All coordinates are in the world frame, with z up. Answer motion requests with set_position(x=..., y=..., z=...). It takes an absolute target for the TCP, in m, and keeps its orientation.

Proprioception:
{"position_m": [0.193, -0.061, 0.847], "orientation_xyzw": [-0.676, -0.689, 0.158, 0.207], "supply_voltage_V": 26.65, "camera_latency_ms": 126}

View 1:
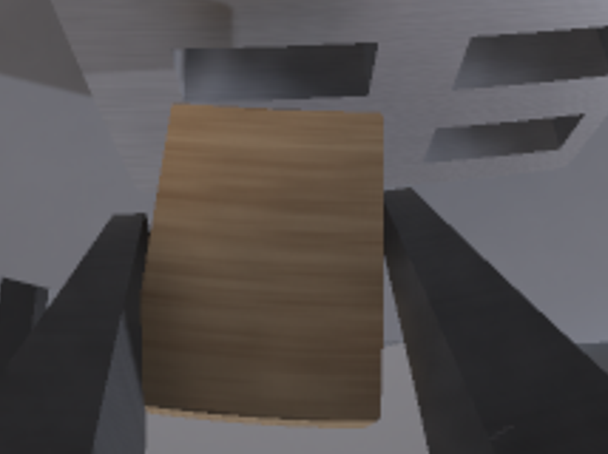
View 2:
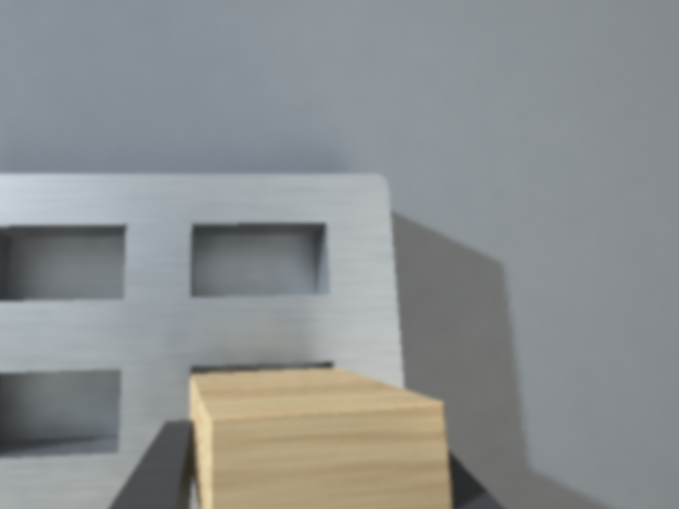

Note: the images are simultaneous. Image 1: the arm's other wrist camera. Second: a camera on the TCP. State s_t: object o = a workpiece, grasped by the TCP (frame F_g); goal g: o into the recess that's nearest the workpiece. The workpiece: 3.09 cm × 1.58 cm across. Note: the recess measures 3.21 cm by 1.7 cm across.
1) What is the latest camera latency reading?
126 ms
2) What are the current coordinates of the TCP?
[0.193, -0.061, 0.847]
